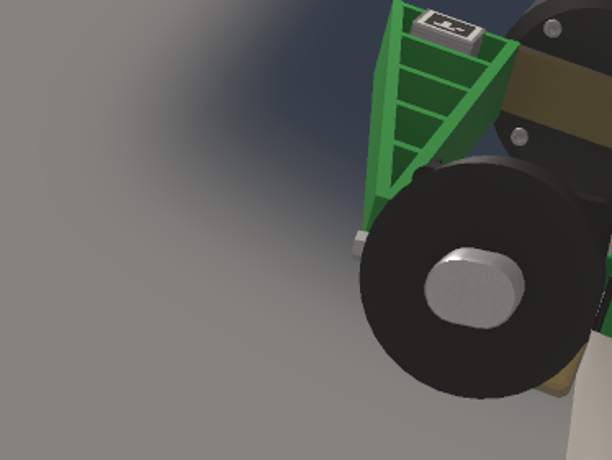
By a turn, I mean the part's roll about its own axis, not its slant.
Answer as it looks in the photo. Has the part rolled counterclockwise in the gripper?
Yes
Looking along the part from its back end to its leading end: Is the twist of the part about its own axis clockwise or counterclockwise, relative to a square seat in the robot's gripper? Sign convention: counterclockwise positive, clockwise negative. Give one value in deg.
-7
